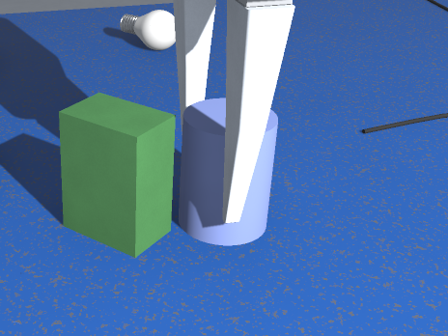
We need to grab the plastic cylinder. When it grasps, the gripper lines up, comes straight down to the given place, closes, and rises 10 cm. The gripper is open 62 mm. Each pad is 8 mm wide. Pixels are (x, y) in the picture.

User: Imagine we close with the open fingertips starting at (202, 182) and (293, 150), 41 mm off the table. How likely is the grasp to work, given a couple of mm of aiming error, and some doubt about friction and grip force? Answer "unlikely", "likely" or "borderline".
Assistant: borderline
